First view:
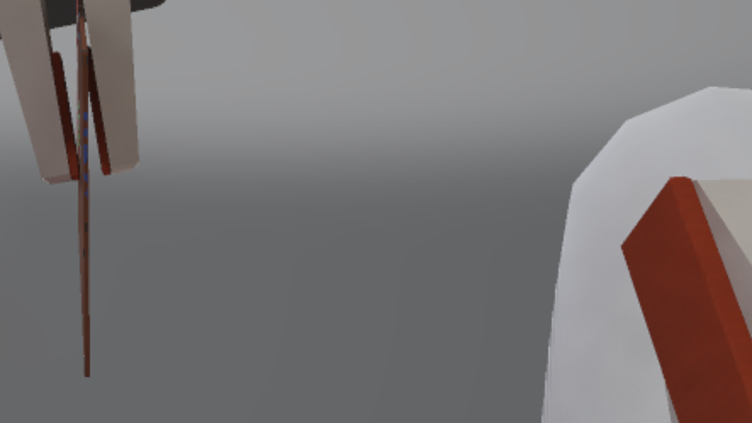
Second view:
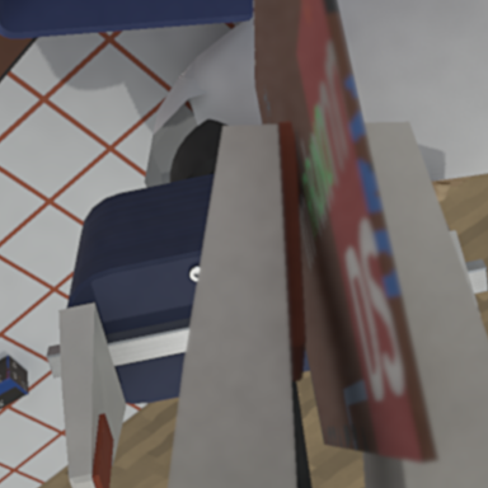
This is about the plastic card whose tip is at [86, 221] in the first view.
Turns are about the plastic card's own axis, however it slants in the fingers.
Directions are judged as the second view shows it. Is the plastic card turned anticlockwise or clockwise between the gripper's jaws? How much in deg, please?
anticlockwise, 9°

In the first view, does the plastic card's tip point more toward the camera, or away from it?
toward

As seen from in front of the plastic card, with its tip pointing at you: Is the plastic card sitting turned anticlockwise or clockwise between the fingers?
clockwise
